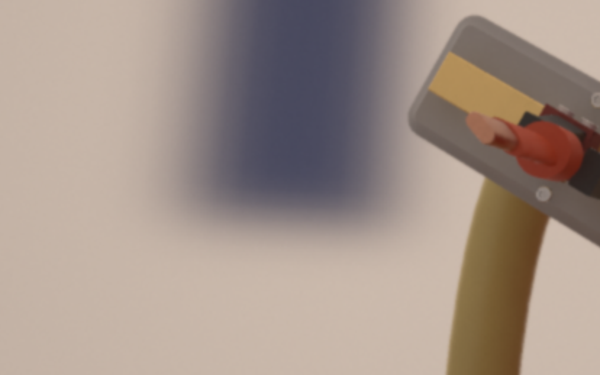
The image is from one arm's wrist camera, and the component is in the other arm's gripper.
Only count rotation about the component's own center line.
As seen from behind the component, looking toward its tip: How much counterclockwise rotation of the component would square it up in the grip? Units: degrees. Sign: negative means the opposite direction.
-19

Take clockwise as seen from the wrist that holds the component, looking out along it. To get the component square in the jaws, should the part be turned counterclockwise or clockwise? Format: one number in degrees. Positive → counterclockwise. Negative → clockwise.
-19

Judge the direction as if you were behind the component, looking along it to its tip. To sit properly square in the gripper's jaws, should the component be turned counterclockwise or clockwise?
Clockwise

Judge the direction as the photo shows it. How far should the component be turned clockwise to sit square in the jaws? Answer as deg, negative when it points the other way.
-19
